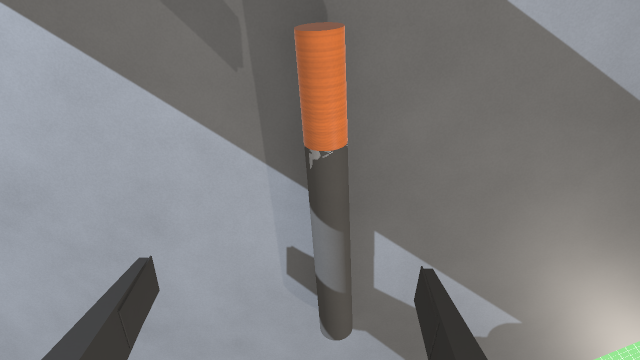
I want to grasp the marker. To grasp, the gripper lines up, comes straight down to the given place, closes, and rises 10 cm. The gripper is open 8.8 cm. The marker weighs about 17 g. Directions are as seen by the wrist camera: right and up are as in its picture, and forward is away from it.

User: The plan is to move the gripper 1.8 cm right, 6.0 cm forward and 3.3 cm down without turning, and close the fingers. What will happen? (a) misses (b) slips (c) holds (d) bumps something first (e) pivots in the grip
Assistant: c

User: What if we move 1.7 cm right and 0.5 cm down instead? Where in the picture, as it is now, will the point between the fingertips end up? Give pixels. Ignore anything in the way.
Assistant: (338, 292)

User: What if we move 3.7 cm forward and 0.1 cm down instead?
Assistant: (293, 259)

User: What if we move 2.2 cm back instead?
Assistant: (280, 297)

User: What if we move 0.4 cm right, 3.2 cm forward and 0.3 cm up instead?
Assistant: (302, 252)

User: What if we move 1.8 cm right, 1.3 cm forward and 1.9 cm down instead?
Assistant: (339, 320)

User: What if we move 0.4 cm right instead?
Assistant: (299, 278)

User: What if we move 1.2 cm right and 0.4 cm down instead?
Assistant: (321, 290)

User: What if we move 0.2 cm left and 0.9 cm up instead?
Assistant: (279, 250)
